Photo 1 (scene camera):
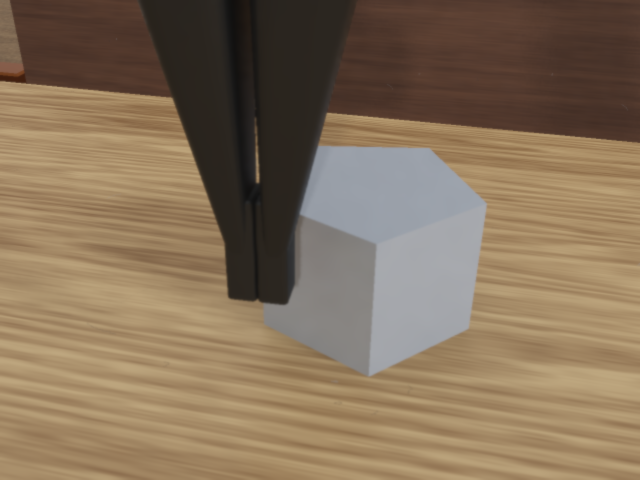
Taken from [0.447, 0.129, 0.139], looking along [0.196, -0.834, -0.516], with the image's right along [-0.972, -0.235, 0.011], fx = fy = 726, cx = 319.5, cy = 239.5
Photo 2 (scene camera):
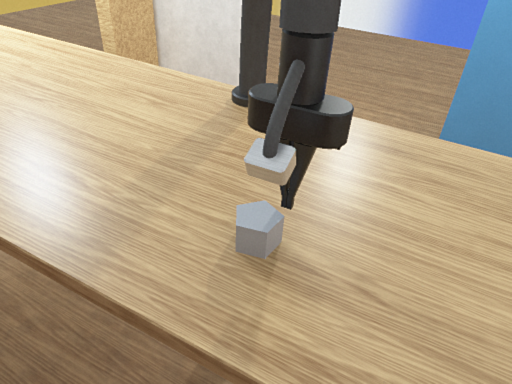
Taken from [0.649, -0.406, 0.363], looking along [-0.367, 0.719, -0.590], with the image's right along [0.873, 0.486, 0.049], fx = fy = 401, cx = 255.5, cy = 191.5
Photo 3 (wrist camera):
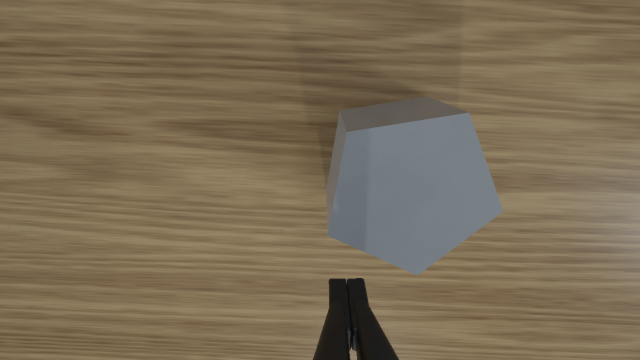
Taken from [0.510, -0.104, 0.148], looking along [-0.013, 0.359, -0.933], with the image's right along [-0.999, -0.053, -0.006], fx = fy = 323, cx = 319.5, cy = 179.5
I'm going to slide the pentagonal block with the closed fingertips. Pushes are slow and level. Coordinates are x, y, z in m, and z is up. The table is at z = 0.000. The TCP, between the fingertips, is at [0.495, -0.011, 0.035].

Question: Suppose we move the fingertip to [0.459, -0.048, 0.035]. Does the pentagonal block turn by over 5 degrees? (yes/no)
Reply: yes

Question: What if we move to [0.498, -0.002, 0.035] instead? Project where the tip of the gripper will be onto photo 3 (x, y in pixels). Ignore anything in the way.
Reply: [337, 303]

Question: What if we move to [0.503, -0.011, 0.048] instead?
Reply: [327, 308]

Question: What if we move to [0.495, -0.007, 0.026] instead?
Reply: [344, 281]

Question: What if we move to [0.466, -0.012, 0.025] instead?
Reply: [406, 274]

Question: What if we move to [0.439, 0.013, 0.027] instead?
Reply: [455, 322]
